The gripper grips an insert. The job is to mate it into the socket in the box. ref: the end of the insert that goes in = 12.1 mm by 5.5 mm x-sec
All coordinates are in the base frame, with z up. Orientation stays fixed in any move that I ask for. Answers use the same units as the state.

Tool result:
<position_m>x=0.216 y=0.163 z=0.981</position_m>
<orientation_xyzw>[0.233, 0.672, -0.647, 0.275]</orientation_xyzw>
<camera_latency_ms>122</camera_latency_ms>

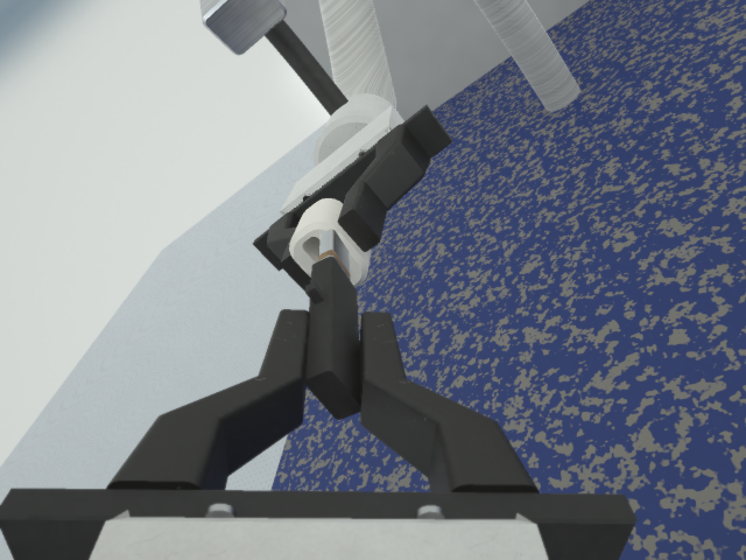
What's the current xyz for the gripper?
x=0.216 y=0.163 z=0.981
